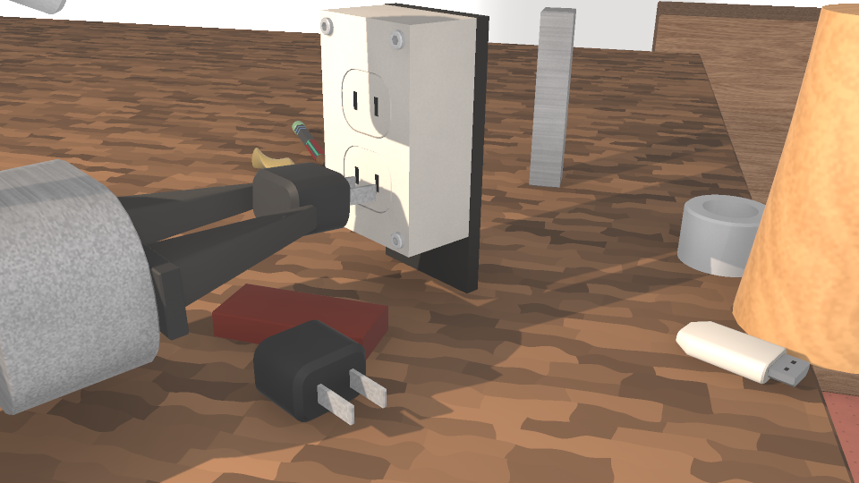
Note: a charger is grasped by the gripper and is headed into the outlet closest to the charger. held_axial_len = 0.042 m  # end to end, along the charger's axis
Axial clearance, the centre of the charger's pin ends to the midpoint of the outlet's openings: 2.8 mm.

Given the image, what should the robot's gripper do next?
Swing the charger's back end 4° toward the bottom of the picture and 2° away from the viewer, pivoting on its tip. Move the charger 3.1 mm toward the top of the picture and 1.4 mm away from the viewer. Then slide it straight in.

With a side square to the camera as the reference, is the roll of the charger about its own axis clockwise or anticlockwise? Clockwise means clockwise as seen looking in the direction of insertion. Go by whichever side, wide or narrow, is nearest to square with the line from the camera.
Clockwise
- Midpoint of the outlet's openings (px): [366, 179]
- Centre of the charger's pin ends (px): [365, 188]
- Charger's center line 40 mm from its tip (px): [276, 203]
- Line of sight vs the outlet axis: 54°
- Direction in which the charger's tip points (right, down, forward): [0.73, -0.18, 0.66]
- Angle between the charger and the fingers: 6°
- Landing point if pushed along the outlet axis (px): [370, 186]
